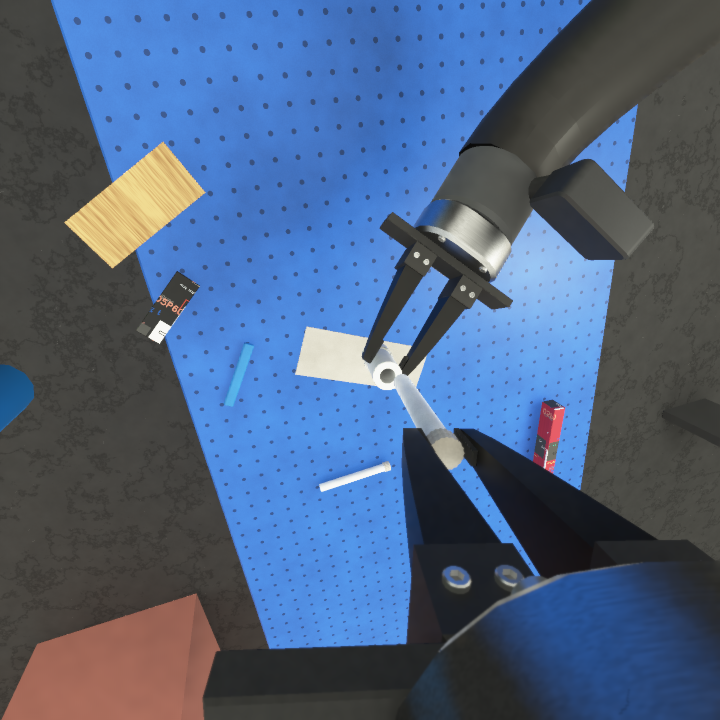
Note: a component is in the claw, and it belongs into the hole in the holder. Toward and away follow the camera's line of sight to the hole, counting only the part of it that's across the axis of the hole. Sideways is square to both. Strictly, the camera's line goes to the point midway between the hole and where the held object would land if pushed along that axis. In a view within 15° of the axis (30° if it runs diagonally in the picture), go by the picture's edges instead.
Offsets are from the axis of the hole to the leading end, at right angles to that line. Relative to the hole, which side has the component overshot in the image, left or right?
Right
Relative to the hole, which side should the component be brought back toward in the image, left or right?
Left
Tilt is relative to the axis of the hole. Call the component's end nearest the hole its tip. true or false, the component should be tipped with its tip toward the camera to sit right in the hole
true
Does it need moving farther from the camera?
Yes.
